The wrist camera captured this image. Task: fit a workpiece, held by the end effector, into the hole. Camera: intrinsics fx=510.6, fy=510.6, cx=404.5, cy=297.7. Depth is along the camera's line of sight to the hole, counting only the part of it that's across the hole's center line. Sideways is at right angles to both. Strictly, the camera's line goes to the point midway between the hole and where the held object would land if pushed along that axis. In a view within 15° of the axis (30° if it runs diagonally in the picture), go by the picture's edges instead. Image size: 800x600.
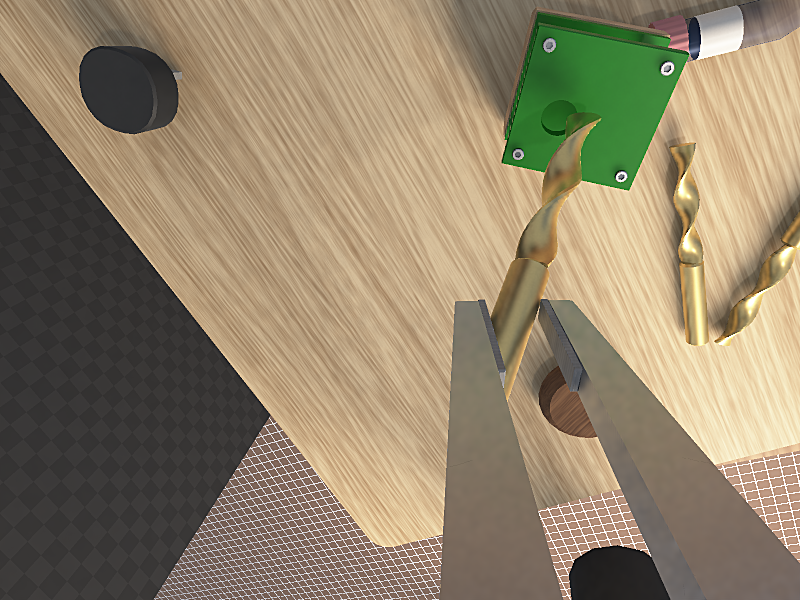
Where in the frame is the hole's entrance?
(559, 118)
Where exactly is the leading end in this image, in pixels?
(583, 118)
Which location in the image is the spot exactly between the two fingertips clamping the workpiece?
(511, 308)
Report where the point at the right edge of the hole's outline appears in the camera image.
(577, 112)
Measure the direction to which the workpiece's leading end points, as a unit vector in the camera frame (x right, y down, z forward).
[0.38, -0.84, 0.39]
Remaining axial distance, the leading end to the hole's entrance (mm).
8.4 mm
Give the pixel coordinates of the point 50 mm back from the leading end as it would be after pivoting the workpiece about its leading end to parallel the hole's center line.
(597, 169)
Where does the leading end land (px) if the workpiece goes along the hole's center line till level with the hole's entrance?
(581, 111)
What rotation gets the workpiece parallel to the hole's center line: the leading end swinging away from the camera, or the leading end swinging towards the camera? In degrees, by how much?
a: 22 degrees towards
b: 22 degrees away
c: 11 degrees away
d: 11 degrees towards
b
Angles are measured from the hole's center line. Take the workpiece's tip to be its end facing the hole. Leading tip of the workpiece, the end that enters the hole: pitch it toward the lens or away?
Away
